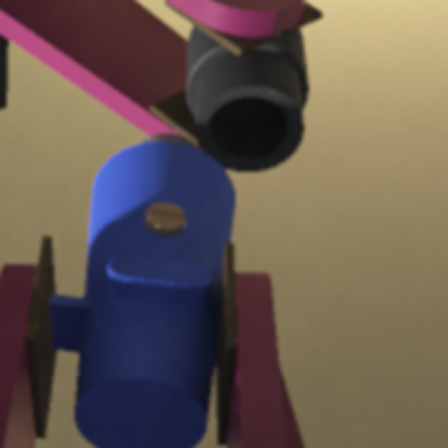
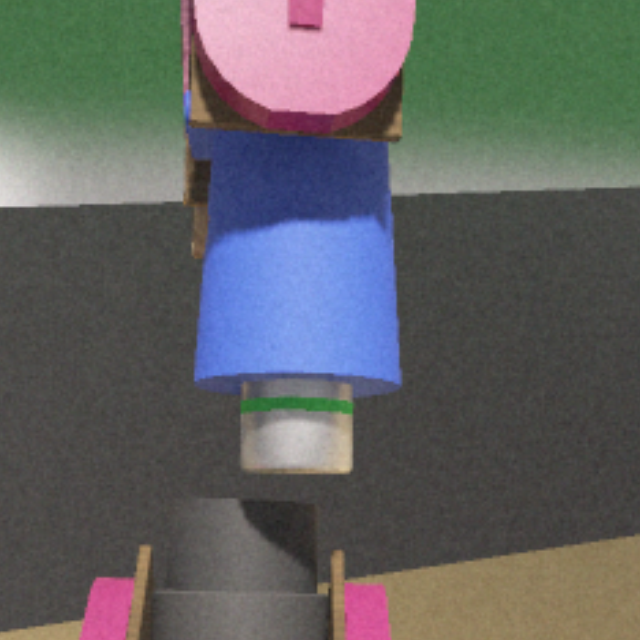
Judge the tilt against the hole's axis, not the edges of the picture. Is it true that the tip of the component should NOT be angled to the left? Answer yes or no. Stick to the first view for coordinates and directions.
no
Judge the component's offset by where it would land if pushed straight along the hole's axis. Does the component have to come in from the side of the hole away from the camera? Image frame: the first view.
Yes
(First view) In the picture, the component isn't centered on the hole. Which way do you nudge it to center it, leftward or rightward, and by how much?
Rightward, 13.0 mm
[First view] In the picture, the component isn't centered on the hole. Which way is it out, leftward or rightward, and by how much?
Leftward, 13.0 mm
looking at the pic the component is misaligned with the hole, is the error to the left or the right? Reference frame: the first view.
to the left
